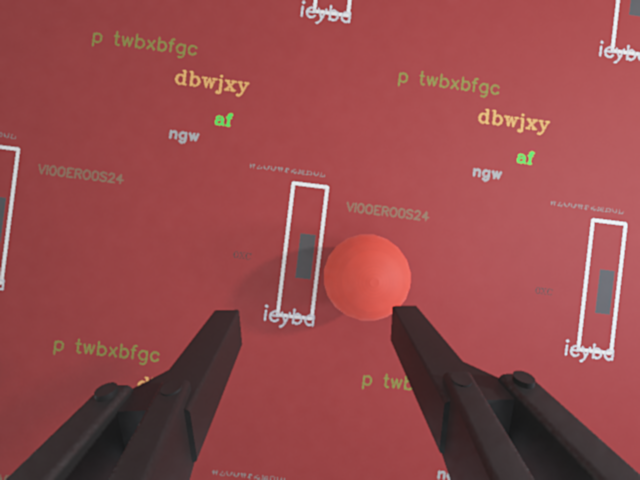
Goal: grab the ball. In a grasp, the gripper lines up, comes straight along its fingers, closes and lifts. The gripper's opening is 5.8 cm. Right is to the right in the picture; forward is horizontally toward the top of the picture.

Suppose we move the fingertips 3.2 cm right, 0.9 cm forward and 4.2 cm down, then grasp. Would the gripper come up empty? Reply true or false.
true
